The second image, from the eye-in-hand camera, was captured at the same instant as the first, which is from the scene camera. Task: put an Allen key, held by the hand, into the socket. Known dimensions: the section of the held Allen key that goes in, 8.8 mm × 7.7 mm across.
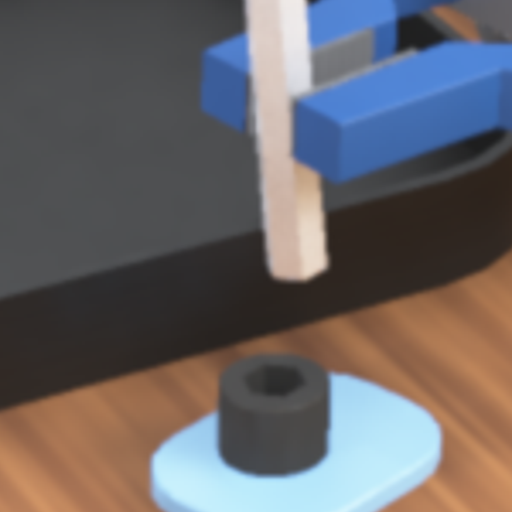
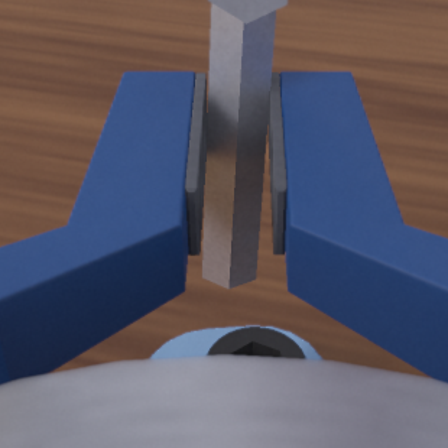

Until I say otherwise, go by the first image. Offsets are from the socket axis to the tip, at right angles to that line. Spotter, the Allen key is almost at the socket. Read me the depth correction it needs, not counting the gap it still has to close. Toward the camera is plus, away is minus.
-3 mm
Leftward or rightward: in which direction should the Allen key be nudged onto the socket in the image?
Leftward
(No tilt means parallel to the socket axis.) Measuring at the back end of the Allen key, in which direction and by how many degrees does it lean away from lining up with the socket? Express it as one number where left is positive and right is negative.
+5°
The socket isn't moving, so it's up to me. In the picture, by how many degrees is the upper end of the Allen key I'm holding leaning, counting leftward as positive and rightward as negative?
5°
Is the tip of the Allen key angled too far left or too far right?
Too far right
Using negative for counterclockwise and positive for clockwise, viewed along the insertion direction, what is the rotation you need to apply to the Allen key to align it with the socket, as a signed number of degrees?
-6°
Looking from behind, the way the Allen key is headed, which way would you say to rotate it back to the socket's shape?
Counterclockwise.
